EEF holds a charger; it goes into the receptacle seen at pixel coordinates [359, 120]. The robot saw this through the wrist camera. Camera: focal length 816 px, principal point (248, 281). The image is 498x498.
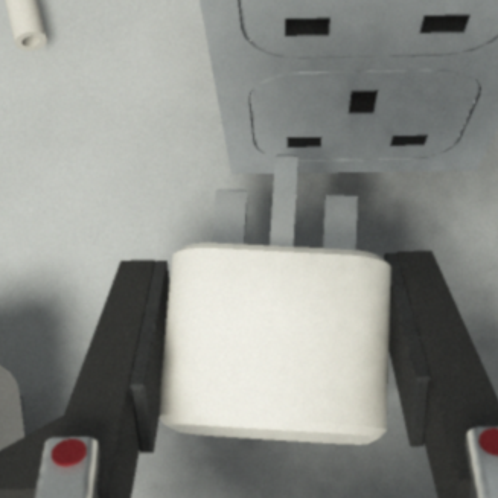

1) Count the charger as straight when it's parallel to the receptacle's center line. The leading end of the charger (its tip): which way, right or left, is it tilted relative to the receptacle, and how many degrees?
Right, 3.4°

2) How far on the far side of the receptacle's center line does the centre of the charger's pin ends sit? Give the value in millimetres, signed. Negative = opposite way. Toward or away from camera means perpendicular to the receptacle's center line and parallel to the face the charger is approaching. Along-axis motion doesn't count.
-5

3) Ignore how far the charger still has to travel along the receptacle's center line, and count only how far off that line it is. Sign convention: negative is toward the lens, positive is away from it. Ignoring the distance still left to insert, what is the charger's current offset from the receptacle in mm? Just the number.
-5

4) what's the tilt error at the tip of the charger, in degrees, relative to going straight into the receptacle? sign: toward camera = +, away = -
+1.8°

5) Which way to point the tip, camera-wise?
Away from the camera.

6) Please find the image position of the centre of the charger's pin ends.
(286, 177)

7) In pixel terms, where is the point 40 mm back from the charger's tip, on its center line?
(274, 386)

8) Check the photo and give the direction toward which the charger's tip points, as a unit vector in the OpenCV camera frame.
[0.06, -0.97, 0.24]

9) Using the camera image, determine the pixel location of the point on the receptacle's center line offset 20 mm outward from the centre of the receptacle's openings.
(362, 214)

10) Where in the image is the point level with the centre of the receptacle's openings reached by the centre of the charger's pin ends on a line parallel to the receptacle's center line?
(286, 110)
